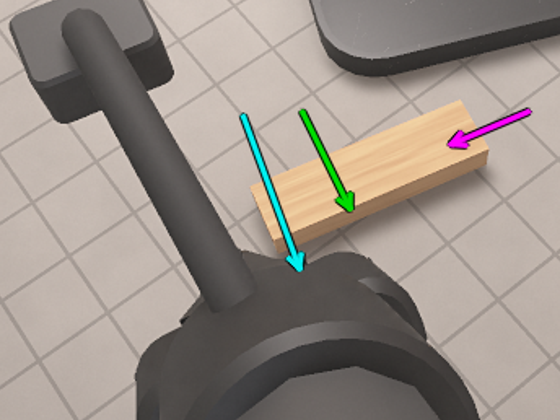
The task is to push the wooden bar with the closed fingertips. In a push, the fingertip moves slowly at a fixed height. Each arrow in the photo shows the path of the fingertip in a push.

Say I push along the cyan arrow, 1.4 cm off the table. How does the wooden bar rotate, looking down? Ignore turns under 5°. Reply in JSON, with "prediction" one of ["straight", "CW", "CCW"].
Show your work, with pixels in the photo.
The push goes from (243, 116) to (299, 268).
In the photo, it goes mostly down.
The center of mass is at (370, 175).
The push's line passes left of the center of mass.
Pushing down, left of the center of mass, turns it counterclockwise.
Answer: {"prediction": "CCW"}
